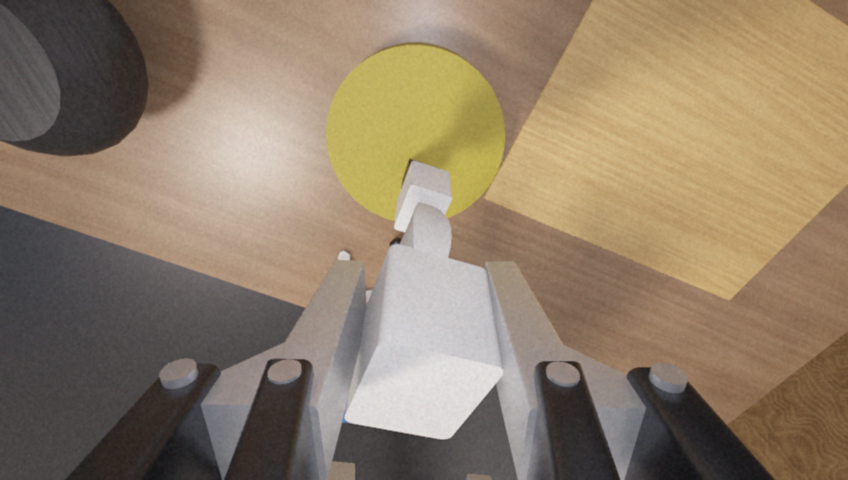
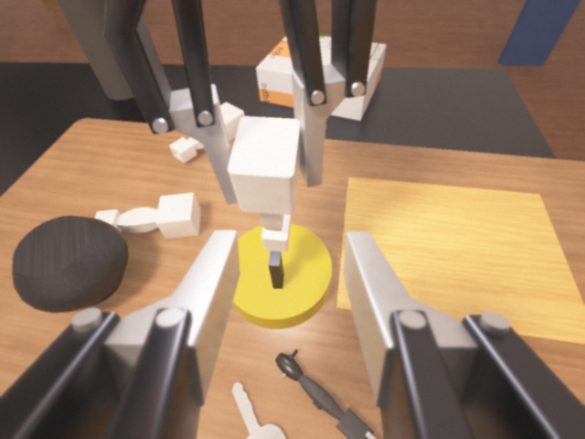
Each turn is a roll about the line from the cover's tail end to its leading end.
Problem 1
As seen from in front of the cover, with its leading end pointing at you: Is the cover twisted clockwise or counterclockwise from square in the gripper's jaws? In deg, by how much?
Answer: 19 degrees counterclockwise
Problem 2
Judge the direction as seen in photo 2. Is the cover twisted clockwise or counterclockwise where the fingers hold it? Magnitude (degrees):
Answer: 19 degrees clockwise
